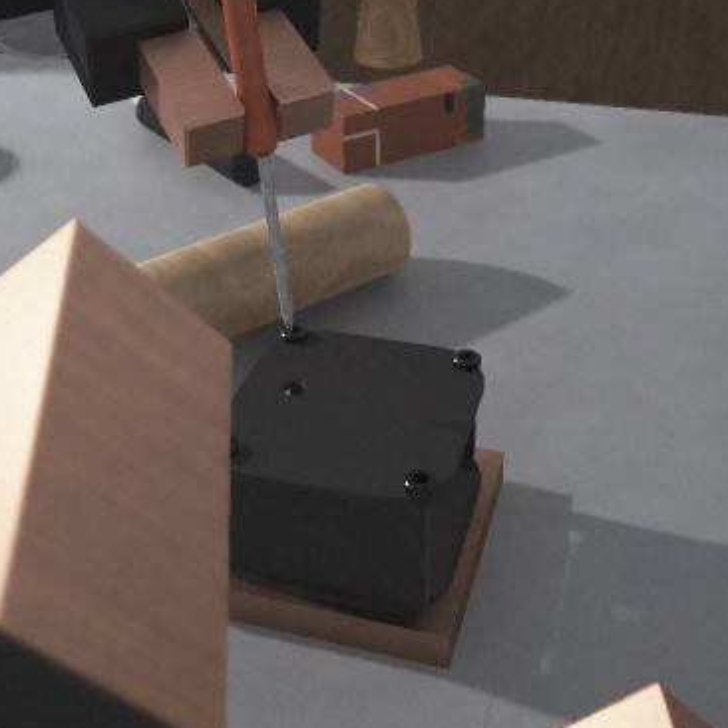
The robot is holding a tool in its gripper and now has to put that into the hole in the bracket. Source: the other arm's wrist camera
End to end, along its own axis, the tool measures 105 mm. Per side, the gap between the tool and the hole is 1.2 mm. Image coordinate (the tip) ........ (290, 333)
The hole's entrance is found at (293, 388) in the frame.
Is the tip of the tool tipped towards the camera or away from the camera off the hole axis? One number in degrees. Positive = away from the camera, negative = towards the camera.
-14
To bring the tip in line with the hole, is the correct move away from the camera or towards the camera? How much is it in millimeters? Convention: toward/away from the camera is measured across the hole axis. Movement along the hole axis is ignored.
1 mm away
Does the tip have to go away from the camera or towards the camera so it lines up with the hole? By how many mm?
1 mm away
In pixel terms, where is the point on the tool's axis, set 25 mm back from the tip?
(273, 223)
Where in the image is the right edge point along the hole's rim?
(305, 387)
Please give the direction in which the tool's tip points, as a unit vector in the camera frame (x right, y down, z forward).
[0.14, 0.97, 0.19]
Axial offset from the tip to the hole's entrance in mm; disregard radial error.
15 mm
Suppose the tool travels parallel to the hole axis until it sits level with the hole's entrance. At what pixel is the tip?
(293, 390)
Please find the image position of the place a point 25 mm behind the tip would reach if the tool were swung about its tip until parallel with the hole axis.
(285, 232)
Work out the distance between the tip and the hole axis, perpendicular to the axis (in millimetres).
1
